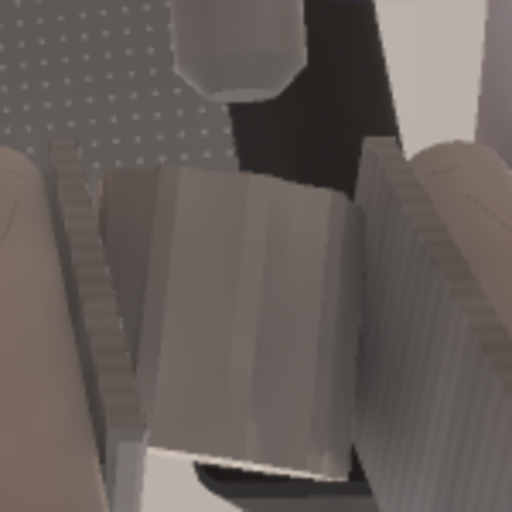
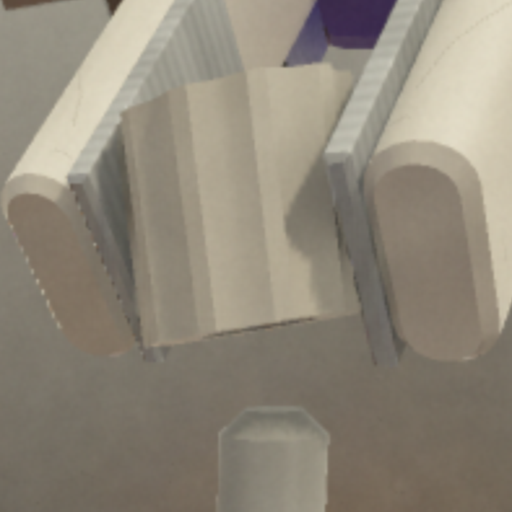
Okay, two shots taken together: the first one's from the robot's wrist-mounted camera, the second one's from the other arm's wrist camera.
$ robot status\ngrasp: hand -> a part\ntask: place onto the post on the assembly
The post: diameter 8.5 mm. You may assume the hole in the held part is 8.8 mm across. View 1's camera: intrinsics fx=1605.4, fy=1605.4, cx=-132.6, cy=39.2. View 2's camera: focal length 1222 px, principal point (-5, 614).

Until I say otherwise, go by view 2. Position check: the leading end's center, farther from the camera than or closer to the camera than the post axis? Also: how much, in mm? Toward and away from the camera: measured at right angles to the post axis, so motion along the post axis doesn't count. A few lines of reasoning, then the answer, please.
View 2: leading end at (257, 328), post at (273, 408)
View 1: leading end at (230, 196), post at (242, 95)
Let g be the gap along the axis, d the offset away from view 2's camera, and s the offset to the right in view 2
s ≈ -1.4 mm
In view 2 it looks 6.1 mm out along the axis: 0.99 g + 0.11 d = 6.1
In view 1 it looks 6.5 mm out along the axis: 0.98 g - 0.19 d - 0.03 s = 6.5
Solving: g = 6.3 mm, d = -1.4 mm
Answer: 1.4 mm closer
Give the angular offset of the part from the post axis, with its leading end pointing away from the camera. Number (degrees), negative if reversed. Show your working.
If it were straight, the part would be seen about 87° from end-on
It's seen about 92° from end-on
Its tail end leans 92 - 87 = 5° farther from the camera, so its leading end points closer to the camera
Answer: -5
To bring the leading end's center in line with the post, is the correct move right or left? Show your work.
Leading end at (257, 328), post at (273, 408)
Gap along the axis ≈ 6.3 mm
Pushed straight on, it lands at (255, 411)
Its miss has a component of 18.9 px left
Scale that way ≈ 13.09 px/mm
Offset = 18.9 / 13.09 = 1.4 mm
Answer: Right
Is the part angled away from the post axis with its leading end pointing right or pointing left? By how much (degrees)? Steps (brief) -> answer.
Leading end at (257, 328)
10 mm back along its center line: (241, 194)
If it were straight, that would be at (261, 190)
The difference has a component of 20.2 px left
At about 13.69 px/mm, that's 20.2 / 13.69 = 1.5 mm
Its tail end leans asin(1.5 / 10) = 9° that way, so its leading end points right
Answer: 9 deg right
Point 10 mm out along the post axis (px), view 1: (252, 250)
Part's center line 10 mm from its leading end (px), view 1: (213, 351)
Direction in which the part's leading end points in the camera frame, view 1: [0.16, -0.96, 0.24]
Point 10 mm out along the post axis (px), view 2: (278, 277)
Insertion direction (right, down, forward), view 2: [0.03, 0.96, 0.27]
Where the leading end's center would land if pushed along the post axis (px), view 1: (224, 101)
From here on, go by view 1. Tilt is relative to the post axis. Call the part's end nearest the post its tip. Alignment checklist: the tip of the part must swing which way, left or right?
left
